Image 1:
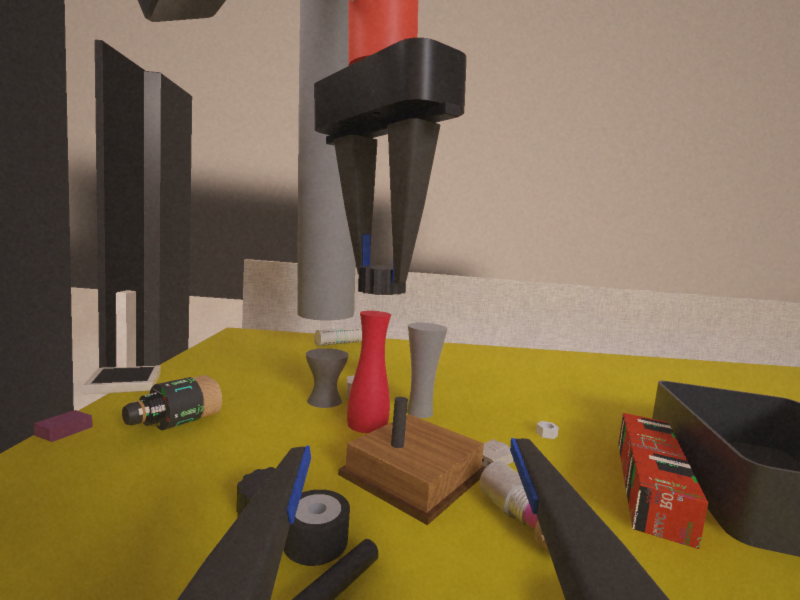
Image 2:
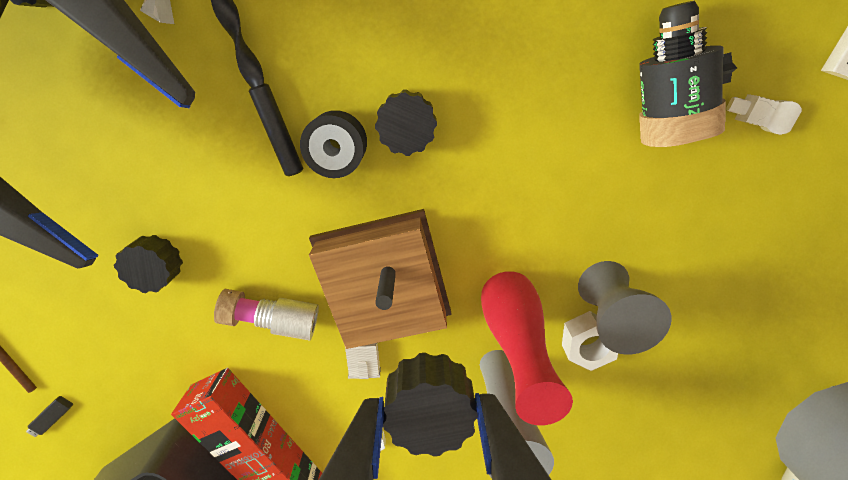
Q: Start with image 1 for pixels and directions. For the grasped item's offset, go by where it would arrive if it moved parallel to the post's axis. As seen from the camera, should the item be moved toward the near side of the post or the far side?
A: near

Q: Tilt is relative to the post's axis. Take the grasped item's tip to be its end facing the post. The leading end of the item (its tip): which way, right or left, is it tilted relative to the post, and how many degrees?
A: Right, 2°

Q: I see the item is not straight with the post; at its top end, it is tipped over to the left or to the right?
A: It is tipped to the left.

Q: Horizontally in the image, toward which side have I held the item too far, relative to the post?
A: The left.
